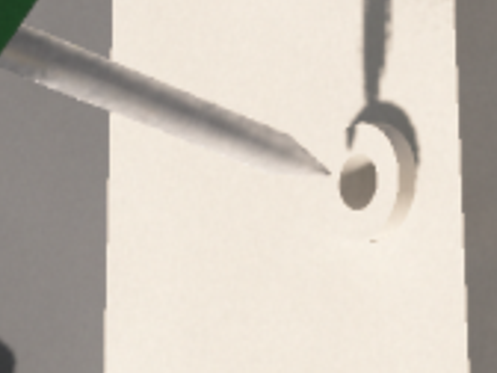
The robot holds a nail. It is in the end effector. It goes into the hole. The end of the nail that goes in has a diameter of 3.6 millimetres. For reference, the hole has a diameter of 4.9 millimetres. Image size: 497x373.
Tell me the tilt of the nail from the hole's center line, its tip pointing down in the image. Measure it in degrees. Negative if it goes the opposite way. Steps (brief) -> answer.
Tip at (328, 174)
20 mm back along its center line: (134, 95)
If it were straight, that would be at (132, 180)
The difference has a component of 86.2 px up in the image
At about 12.85 px/mm, that's 86.2 / 12.85 = 6.7 mm
Its back end leans asin(6.7 / 20) = 20° that way, so its tip points down in the image
Answer: 20
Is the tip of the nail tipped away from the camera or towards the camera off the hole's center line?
Towards
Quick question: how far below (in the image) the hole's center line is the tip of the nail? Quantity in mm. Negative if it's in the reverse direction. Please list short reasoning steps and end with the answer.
Tip at (328, 174), hole at (358, 181)
Gap along the axis ≈ 2.1 mm
Pushed straight in, it lands at (346, 173)
Its miss has a component of 8.9 px up in the image
Scale that way ≈ 11.58 px/mm
Offset = 8.9 / 11.58 = 0.8 mm
Answer: -0.8
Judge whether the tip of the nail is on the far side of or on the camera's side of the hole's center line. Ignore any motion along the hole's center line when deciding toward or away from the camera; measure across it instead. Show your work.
Tip at (328, 174), hole at (358, 181)
Gap along the axis ≈ 2.1 mm
Pushed straight in, it lands at (346, 173)
Its miss has a component of 11.6 px away from the camera
Scale that way ≈ 7.77 px/mm
Offset = 11.6 / 7.77 = 1.5 mm
Answer: Far side
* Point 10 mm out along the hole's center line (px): (267, 185)
